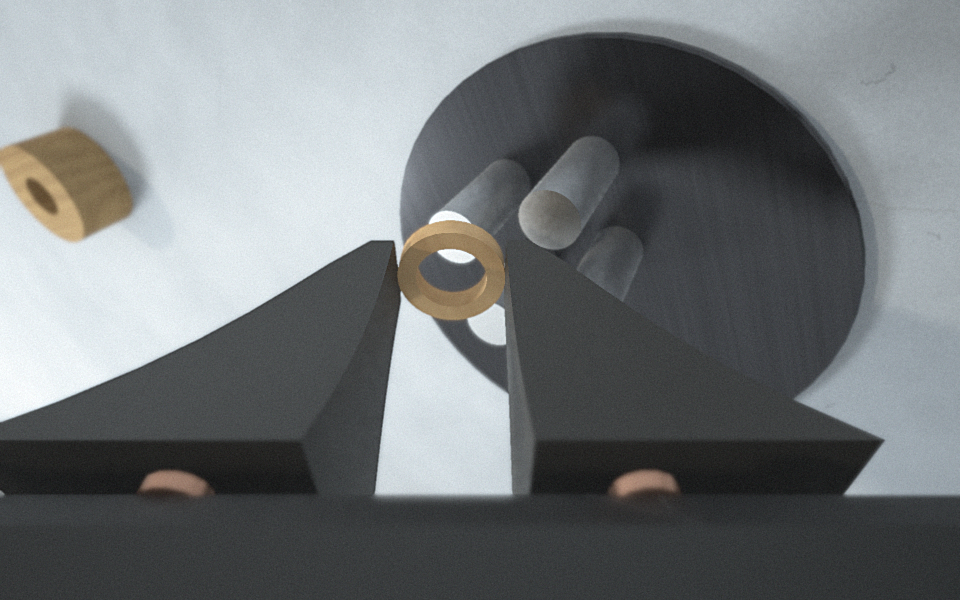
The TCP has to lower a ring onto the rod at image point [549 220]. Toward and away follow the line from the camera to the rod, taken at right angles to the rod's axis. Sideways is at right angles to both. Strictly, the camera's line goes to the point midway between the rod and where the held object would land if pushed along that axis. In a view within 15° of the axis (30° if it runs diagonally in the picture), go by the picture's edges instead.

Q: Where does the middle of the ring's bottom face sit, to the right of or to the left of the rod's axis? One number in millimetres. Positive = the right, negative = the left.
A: -8
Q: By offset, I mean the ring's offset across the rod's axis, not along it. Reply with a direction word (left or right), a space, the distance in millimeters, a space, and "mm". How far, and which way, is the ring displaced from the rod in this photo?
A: left 8 mm
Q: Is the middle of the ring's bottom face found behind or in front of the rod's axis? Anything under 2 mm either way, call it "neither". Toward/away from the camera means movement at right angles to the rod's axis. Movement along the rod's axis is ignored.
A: behind
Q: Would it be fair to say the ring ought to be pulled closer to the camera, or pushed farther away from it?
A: pulled
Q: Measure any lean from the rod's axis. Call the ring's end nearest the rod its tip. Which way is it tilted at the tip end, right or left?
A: left
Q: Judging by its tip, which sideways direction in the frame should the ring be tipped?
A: Right
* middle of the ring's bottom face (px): (452, 264)
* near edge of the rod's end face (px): (568, 199)
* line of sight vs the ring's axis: 34.5°
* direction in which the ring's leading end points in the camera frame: [0.00, -0.62, 0.79]
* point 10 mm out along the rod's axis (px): (528, 247)
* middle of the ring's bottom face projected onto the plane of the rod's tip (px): (476, 238)
